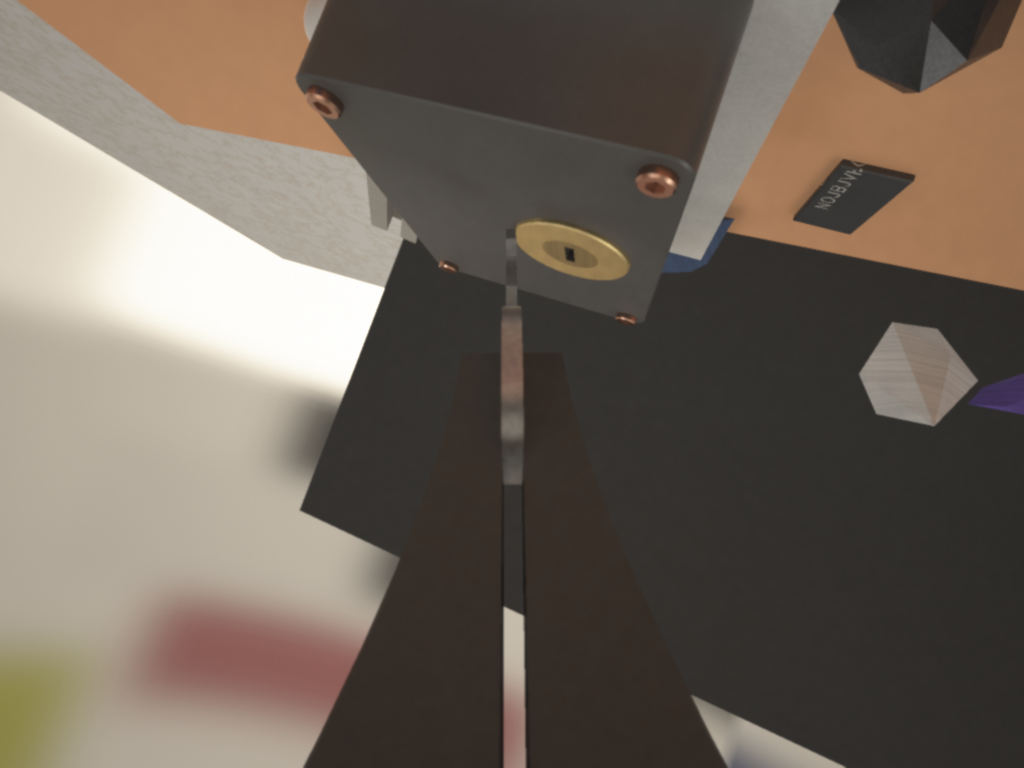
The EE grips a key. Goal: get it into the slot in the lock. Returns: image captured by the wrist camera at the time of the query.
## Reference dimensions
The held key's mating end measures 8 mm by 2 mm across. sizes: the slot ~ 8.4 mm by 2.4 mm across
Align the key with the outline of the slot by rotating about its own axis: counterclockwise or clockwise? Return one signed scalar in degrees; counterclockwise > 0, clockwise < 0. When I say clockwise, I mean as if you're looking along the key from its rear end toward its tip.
5

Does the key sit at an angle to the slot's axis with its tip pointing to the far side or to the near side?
far side

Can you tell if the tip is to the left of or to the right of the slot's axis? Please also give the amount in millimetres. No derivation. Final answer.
left, 13.8 mm

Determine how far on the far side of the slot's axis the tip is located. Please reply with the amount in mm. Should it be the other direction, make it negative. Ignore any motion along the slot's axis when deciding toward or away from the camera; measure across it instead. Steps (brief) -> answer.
Tip at x=511, y=233, slot at x=569, y=254
Gap along the axis ≈ 6.1 mm
Pushed straight in, it lands at x=520, y=207
Its miss has a component of 27.6 px to the near side
Scale that way ≈ 1.72 px/mm
Offset = 27.6 / 1.72 = 16.0 mm
Answer: -16.0

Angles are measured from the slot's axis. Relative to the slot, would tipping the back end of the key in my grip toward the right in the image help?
No

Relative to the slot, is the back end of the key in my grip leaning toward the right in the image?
Yes

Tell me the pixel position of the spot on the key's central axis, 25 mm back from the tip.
x=511, y=330

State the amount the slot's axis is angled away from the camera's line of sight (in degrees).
70°

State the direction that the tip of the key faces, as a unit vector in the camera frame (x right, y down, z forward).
[-0.01, -0.86, 0.51]
